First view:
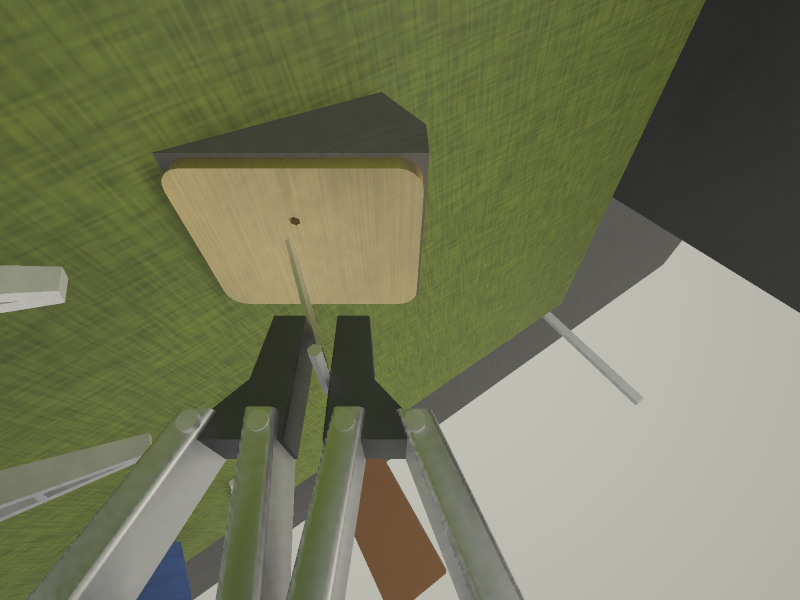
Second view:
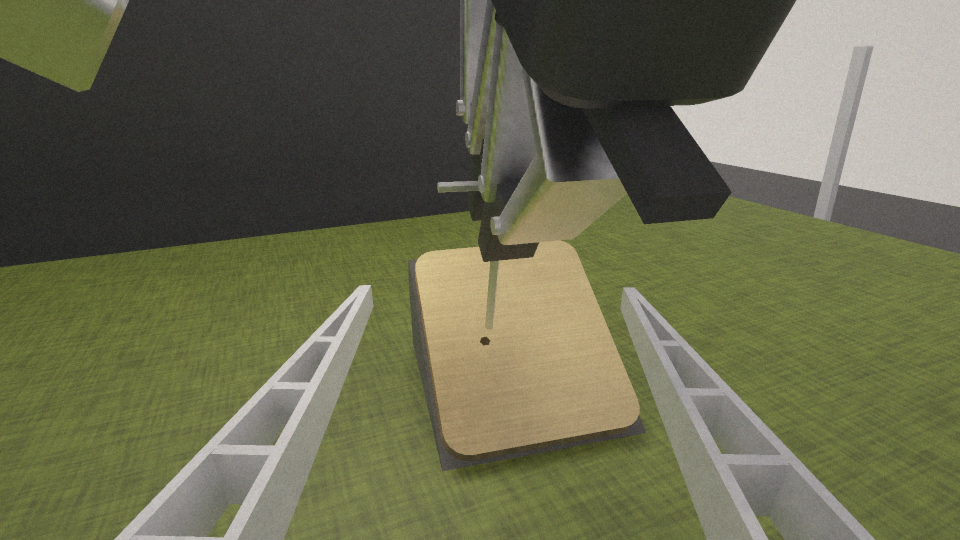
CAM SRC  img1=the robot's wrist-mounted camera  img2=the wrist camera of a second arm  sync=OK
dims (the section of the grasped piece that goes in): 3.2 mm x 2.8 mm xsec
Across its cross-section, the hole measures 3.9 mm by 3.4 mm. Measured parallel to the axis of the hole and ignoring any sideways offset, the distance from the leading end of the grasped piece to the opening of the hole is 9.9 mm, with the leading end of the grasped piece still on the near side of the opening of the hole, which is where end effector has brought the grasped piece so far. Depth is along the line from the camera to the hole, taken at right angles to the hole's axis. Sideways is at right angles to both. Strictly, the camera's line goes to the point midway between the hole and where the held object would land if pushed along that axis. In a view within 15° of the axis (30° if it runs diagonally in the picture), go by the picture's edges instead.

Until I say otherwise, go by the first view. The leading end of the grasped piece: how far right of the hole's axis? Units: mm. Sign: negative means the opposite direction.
0.1

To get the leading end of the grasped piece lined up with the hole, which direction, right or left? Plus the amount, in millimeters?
Left, 0.1 mm

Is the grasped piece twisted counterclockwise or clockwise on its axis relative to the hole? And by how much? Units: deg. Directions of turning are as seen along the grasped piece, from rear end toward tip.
Unclear from this view: somewhere between 8° clockwise and 20° counterclockwise. I'd look again from closer, or from another side.

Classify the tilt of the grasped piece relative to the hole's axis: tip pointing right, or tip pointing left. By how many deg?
Left, 19°

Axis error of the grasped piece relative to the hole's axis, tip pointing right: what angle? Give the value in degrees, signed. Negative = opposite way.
-19

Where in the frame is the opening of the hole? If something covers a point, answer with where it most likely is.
(294, 221)

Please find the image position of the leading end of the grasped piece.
(289, 241)

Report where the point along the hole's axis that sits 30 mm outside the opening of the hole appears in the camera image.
(277, 285)

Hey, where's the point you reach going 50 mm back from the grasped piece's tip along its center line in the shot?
(323, 368)

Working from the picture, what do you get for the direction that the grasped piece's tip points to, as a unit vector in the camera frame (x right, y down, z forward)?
[-0.35, -0.75, 0.57]

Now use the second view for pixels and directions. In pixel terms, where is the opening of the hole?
(485, 341)

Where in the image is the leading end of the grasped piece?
(489, 327)

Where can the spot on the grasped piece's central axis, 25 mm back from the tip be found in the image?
(494, 268)

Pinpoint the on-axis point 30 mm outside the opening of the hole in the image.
(495, 296)

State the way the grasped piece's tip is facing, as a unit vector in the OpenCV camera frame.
[-0.06, 0.84, 0.53]

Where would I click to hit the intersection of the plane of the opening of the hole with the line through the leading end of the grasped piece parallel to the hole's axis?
(485, 340)

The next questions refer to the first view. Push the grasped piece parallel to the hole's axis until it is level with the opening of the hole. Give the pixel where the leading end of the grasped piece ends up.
(294, 222)
